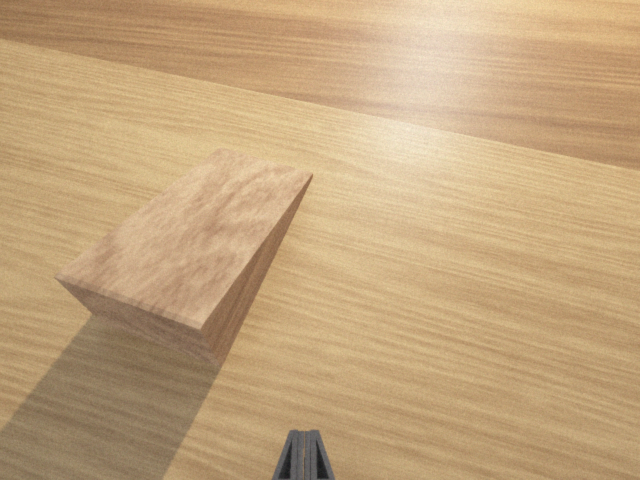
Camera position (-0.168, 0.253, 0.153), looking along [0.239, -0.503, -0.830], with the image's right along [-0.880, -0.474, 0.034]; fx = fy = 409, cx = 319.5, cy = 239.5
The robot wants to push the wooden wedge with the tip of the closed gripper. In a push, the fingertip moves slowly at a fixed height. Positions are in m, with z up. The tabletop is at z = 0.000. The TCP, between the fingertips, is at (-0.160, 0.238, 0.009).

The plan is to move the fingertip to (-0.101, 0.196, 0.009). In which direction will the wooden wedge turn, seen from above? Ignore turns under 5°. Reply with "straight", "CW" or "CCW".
straight
